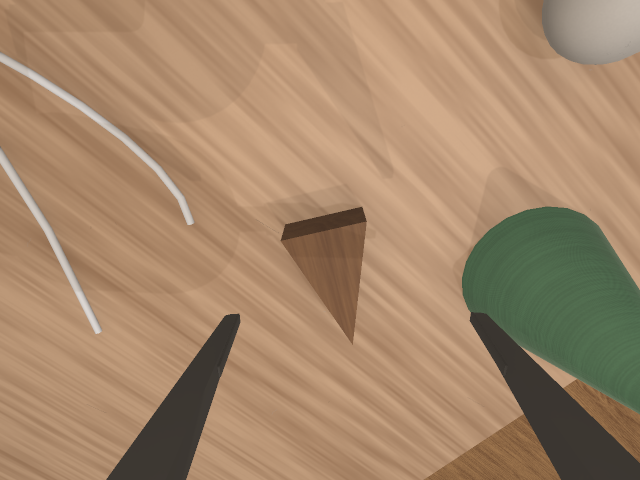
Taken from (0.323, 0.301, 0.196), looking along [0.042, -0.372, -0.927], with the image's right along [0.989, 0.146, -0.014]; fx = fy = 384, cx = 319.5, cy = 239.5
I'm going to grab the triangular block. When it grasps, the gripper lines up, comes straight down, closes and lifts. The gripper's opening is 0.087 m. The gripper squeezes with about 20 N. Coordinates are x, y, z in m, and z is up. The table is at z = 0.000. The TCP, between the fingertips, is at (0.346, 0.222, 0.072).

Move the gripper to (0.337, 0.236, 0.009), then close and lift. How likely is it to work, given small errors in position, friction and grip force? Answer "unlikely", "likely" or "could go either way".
could go either way

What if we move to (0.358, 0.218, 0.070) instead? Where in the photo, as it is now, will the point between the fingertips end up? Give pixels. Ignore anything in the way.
(381, 326)

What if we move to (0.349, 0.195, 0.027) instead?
(344, 313)

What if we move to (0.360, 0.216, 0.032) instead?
(375, 283)

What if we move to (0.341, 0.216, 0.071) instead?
(338, 326)
